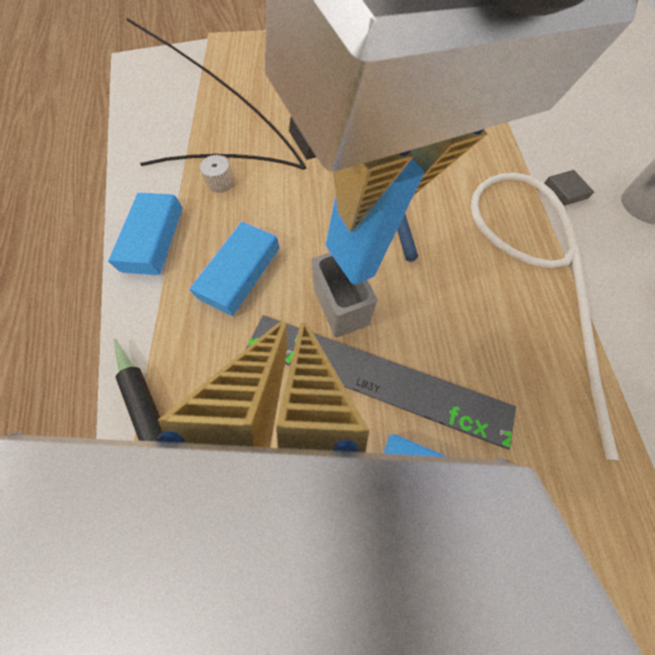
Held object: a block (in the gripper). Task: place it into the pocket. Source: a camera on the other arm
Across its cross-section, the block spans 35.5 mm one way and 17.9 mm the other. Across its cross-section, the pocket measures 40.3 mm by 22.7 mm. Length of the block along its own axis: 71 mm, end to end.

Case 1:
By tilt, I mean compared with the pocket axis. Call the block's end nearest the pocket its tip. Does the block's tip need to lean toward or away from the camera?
It needs to lean away from the camera.

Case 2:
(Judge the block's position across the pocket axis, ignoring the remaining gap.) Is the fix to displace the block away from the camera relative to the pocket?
No

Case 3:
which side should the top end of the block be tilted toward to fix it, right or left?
left

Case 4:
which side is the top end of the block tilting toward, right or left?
right

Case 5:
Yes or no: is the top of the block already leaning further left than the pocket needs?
no

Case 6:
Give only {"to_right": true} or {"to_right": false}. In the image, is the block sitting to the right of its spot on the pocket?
{"to_right": true}

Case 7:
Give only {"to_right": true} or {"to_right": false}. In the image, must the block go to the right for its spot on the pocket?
{"to_right": false}

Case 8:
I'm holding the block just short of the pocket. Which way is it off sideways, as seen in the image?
Right.

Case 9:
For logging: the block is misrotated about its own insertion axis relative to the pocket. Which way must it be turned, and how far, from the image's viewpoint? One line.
clockwise 8.7 degrees

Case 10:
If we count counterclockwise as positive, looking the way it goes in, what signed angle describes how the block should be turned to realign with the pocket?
-8.7°

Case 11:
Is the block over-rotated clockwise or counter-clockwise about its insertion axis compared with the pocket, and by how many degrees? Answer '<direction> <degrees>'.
counter-clockwise 8.7
